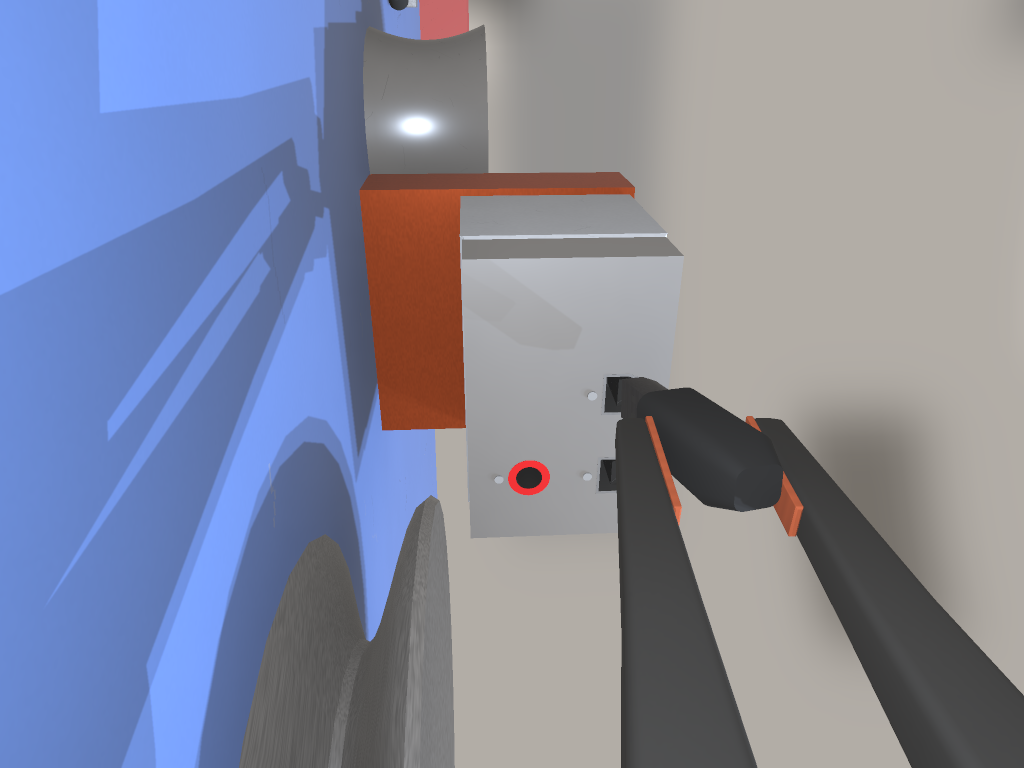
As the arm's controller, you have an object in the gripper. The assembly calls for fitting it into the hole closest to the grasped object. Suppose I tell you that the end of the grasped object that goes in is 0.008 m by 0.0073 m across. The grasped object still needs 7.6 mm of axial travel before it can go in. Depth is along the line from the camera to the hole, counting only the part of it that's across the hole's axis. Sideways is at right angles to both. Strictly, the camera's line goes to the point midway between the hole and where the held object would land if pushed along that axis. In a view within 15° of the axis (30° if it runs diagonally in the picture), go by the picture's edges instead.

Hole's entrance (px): [623, 394]
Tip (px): [637, 395]
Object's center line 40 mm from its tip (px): [754, 484]
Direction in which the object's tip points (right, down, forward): [-0.27, -0.31, 0.91]
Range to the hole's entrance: 15.0 cm
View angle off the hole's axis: 30.7 degrees
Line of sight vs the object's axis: 32.3 degrees
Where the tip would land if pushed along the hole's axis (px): [629, 378]
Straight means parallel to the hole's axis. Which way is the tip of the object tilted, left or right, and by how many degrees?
Left, 14.3 degrees
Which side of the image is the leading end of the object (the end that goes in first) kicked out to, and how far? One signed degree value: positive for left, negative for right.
14.3°
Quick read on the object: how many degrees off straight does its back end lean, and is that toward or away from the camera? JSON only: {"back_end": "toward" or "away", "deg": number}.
{"back_end": "toward", "deg": 2.2}
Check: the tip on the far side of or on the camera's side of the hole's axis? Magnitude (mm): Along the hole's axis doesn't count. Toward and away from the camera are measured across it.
Camera's side, 3.0 mm
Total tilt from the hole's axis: 14.4 degrees
